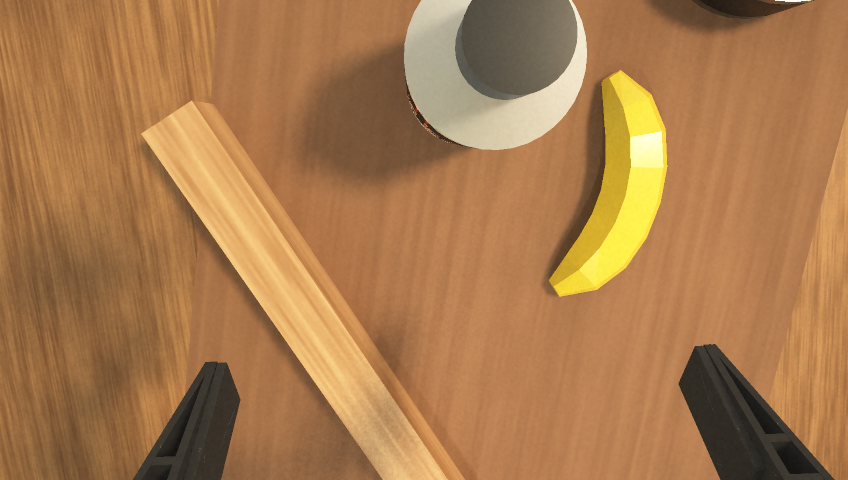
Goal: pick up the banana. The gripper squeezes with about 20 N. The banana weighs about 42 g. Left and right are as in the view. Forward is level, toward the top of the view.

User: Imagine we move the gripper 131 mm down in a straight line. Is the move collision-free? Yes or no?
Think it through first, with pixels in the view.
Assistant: Path of the gripper's tip: (461, 372) to (437, 257)
Height above the table: 150 mm to 18 mm
After 120 mm, a finger hits the bar at (312, 279).
Answer: No
